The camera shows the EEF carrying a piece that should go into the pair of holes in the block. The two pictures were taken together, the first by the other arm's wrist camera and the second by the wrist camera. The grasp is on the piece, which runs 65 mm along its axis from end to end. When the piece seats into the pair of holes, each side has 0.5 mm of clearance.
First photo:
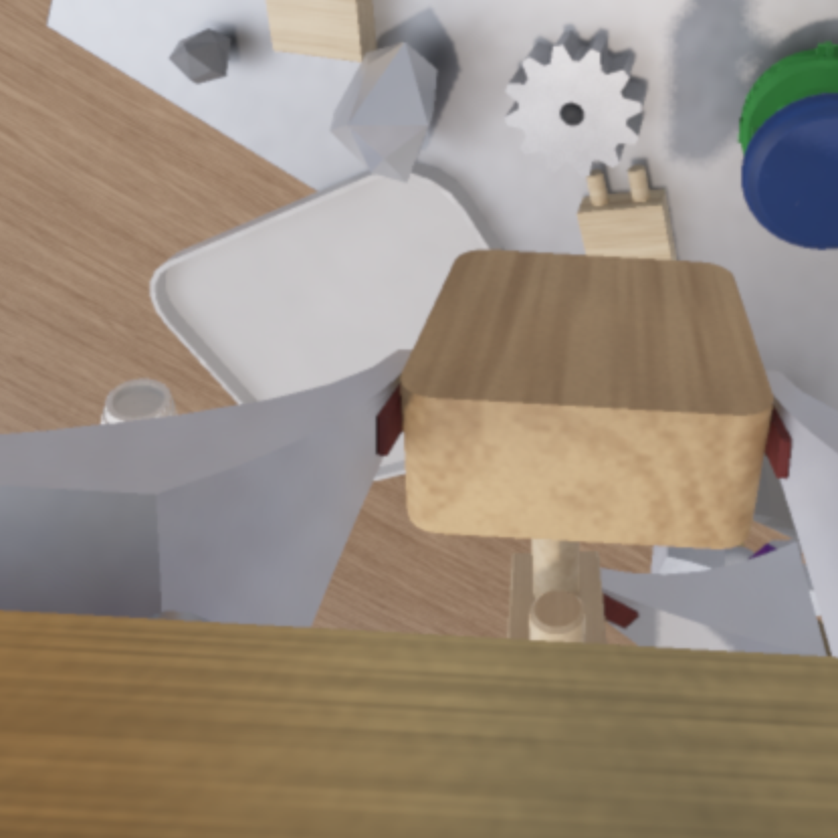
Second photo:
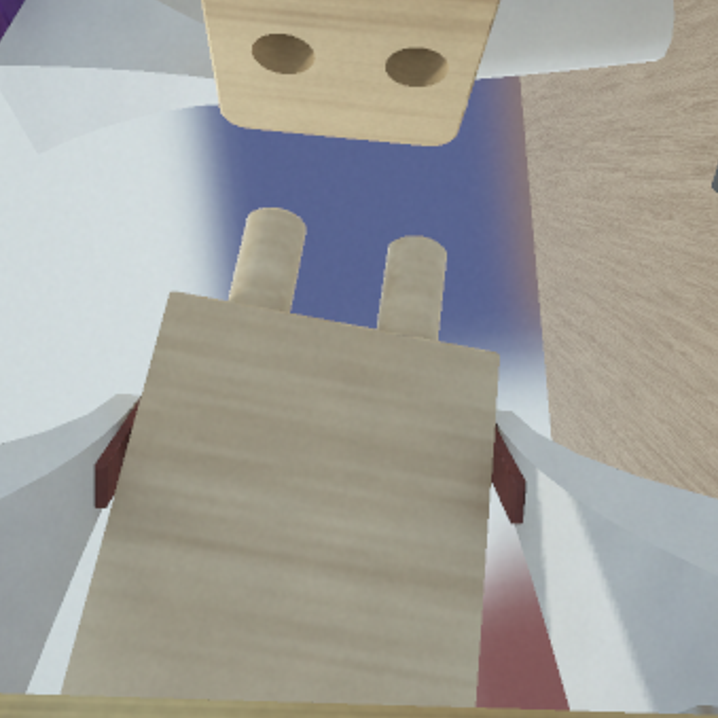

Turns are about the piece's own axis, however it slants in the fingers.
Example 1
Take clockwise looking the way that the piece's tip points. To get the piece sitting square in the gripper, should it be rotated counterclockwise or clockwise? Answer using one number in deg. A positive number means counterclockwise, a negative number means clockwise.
5

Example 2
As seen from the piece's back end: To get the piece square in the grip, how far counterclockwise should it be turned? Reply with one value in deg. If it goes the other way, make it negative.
5

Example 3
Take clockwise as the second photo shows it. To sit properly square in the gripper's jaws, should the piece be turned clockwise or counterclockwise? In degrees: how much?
Counterclockwise, 5 degrees

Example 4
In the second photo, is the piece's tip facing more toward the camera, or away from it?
Away

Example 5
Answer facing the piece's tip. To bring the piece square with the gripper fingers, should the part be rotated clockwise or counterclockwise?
Clockwise
